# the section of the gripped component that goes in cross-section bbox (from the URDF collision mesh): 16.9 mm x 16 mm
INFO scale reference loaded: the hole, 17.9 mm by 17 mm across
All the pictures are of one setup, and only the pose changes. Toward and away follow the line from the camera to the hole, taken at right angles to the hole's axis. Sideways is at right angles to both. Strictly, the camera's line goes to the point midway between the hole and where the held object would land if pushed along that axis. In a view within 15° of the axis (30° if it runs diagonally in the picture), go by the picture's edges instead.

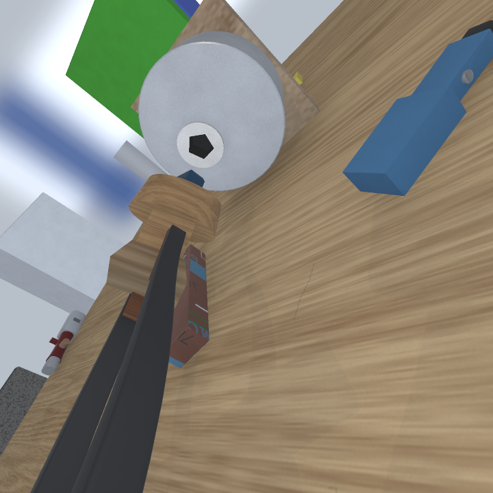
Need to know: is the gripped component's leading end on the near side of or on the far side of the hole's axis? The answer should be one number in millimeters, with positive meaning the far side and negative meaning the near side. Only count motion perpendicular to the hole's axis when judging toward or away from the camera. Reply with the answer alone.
1.2
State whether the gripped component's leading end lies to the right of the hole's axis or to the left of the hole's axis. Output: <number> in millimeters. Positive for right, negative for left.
3.3
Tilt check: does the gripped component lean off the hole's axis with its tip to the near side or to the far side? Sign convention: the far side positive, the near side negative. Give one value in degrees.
-7

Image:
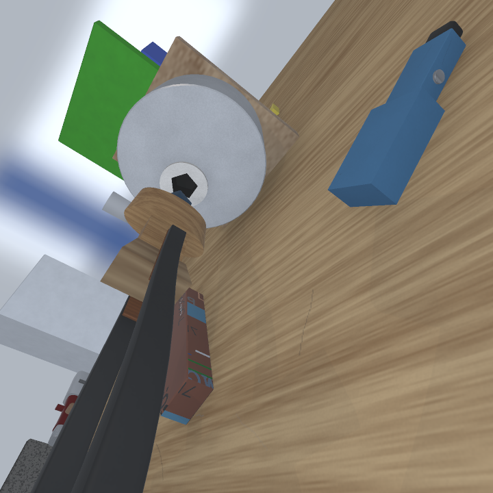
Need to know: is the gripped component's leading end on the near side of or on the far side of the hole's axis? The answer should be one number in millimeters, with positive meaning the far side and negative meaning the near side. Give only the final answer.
0.0
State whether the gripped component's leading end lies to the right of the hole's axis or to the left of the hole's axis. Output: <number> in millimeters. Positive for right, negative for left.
0.0
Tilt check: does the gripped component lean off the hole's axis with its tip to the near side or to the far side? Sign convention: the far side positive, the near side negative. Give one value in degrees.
0

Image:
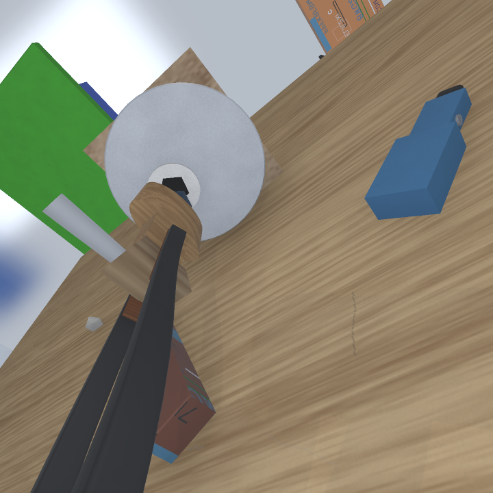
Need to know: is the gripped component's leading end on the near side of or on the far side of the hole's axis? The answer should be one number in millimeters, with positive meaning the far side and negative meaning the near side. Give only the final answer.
5.1
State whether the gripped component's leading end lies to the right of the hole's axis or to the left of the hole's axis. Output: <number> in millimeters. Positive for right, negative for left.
2.8
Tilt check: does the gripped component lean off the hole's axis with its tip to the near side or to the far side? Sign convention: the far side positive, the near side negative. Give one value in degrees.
-11

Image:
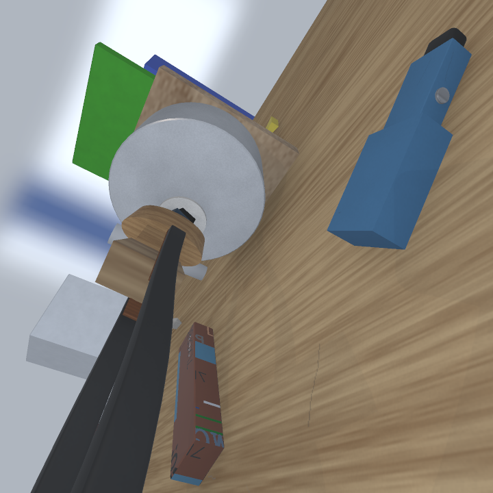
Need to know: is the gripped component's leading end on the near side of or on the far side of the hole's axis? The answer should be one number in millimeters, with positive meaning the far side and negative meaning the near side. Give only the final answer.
-0.5
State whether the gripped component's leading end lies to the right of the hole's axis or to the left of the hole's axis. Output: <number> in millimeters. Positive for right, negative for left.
-2.9
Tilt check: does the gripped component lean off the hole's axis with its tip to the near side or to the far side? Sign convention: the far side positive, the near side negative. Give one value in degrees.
10

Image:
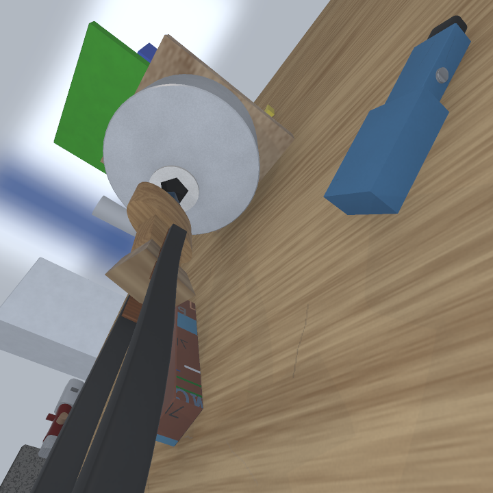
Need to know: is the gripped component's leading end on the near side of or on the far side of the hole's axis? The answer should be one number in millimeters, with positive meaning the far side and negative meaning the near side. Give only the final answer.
1.9
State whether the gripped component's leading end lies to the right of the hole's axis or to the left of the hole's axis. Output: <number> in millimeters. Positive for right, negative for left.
-1.3

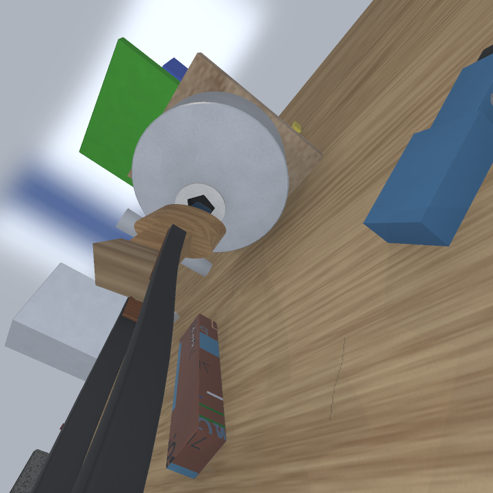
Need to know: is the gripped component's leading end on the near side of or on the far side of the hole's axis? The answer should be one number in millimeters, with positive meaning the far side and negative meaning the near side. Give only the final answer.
1.0
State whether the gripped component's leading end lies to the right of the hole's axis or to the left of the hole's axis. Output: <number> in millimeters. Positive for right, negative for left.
2.3

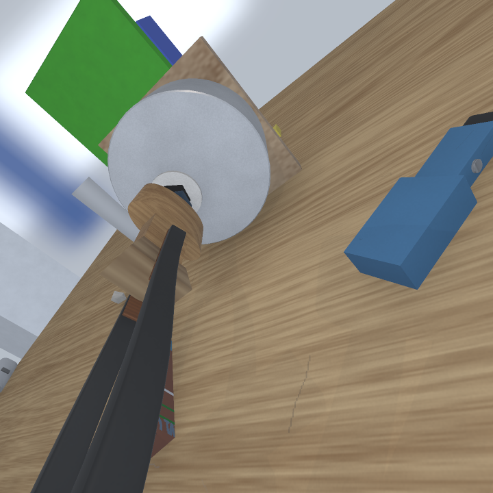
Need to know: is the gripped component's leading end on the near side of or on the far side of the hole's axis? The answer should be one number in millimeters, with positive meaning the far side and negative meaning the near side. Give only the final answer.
0.8
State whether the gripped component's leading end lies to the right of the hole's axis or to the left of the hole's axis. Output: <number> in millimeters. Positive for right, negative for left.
2.2
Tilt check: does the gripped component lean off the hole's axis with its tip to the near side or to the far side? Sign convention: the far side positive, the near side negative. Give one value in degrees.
0

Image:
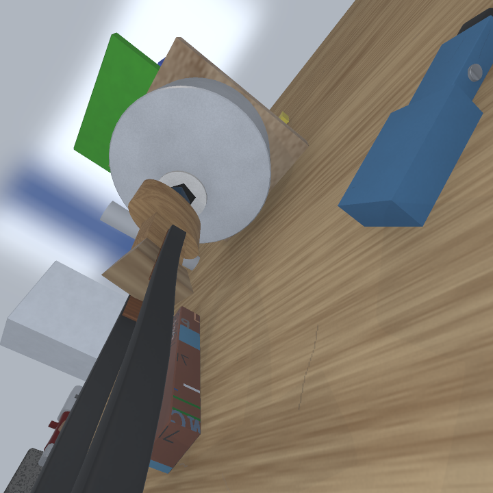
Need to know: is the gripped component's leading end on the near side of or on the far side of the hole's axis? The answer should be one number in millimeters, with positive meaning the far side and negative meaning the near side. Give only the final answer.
0.0
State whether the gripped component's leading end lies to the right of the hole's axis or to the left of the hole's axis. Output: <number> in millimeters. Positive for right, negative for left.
-2.6
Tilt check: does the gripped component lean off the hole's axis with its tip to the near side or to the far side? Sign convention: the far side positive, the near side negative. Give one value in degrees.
-2
